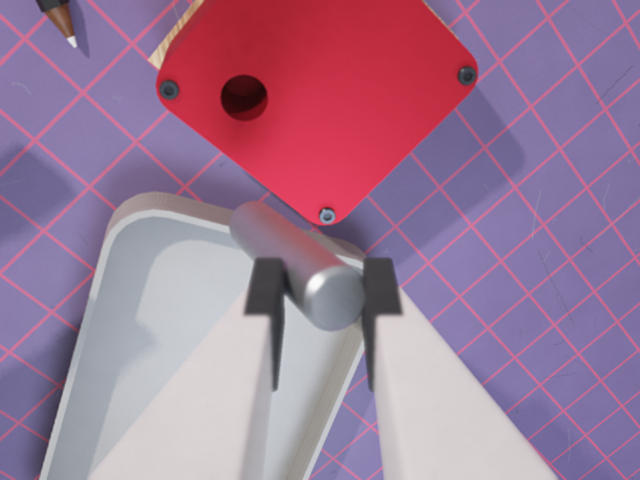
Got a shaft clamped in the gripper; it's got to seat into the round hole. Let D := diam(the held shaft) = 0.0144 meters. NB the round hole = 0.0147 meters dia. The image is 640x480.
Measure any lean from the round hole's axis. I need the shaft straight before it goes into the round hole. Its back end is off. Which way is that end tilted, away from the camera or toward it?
Toward the camera.
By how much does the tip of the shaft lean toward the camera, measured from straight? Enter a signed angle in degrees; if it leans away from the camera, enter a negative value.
-12°
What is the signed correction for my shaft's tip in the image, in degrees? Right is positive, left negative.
15°
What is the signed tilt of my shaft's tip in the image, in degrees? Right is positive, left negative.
-15°
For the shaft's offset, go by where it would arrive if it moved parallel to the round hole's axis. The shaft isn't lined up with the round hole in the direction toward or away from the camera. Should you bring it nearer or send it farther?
Nearer
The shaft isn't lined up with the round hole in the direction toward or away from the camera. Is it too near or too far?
Too far
